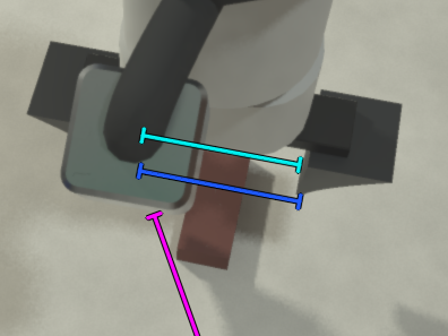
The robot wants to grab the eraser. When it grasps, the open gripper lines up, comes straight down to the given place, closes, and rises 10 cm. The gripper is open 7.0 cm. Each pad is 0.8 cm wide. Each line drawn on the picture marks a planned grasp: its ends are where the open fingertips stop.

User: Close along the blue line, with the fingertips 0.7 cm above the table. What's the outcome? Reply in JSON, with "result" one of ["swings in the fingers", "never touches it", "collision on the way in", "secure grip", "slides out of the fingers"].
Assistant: {"result": "secure grip"}
